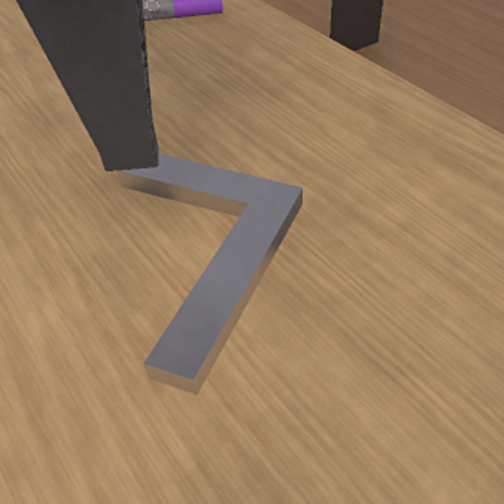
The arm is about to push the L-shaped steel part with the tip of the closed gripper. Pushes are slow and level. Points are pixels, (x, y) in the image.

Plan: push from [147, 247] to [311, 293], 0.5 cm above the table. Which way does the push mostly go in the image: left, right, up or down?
right

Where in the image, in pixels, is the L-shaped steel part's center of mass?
[217, 234]

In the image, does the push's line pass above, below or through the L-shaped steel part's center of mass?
Below it

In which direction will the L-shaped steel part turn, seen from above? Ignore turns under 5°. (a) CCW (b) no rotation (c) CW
a
